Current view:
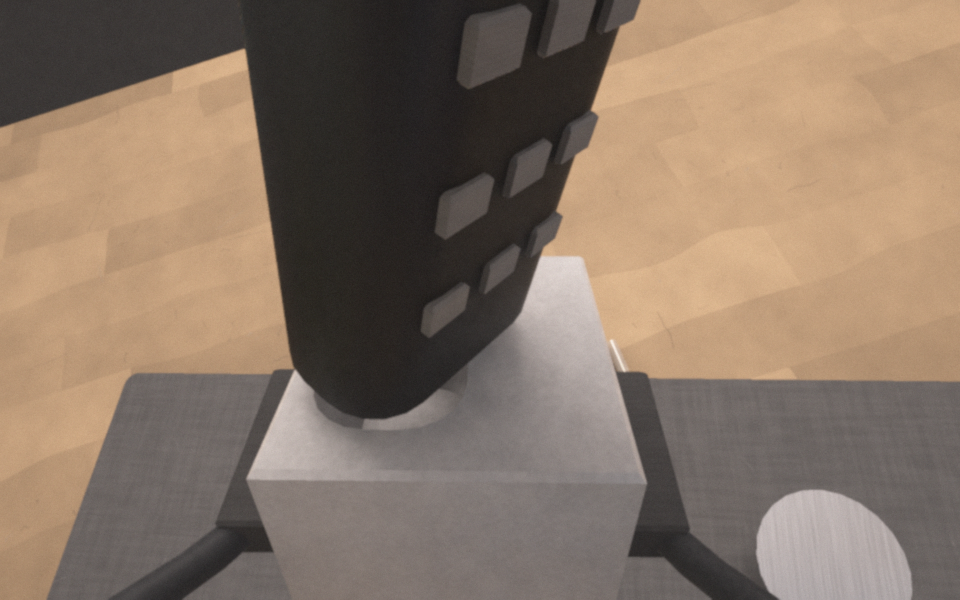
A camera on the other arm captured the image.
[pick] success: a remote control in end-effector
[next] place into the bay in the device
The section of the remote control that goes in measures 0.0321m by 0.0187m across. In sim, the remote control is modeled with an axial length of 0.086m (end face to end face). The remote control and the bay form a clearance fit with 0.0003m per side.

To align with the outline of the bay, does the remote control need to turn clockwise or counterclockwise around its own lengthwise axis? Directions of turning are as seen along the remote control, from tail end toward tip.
counterclockwise
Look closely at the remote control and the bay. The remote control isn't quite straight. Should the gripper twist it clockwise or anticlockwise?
anticlockwise
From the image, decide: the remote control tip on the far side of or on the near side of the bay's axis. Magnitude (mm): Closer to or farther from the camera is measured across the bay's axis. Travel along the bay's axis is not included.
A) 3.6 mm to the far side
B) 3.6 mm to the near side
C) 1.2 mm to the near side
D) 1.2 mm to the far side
B
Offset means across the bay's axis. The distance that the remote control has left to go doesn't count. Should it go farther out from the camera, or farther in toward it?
Farther out from the camera, 3.6 mm.
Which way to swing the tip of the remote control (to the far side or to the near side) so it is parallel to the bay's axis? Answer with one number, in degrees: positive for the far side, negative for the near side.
-15
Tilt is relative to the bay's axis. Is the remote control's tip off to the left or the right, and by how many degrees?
The left, 8°
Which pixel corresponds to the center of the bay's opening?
(400, 340)
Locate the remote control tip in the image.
(415, 321)
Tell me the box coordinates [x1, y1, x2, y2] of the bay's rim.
[313, 278, 470, 429]
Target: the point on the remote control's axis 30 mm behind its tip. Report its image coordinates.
(443, 107)
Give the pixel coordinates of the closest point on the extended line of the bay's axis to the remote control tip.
(396, 307)
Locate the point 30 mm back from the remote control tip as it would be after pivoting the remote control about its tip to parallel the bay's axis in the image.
(394, 76)
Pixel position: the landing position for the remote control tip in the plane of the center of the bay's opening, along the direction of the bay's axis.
(418, 355)
